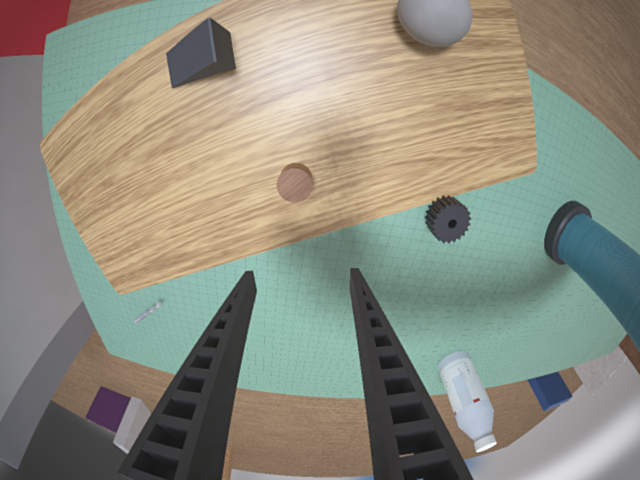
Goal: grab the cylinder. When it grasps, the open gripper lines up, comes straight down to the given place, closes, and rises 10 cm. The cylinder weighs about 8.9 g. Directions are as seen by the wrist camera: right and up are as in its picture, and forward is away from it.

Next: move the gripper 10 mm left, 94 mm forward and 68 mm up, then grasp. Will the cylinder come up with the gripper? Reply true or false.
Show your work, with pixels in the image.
Open fingertips: (270, 186) and (326, 183)
Their height above the table: 10 mm
Way in: clear.
The fingers overlap it by 12 mm from their tips.
Width at the pads: 29 mm
Once gripped, the pads press on it head-on.
Weight: about 8.9 g
Center of mass: (295, 182), 3 mm horizontally from the middle of where it's gripped
The pads can hold that.
Answer: true

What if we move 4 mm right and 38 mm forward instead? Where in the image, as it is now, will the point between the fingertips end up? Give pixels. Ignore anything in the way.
(312, 271)

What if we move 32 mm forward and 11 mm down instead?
(305, 289)
